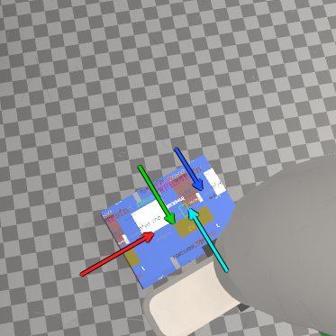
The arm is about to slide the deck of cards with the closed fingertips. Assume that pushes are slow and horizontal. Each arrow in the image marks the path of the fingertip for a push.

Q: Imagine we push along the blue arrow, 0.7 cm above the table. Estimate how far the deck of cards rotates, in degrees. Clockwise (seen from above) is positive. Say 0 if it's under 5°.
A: 24

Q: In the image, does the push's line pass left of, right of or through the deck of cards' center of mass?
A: Right of it

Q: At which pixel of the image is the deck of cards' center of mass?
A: [173, 221]

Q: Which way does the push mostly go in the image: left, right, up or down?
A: down

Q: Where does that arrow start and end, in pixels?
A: From [176, 149] to [200, 188]
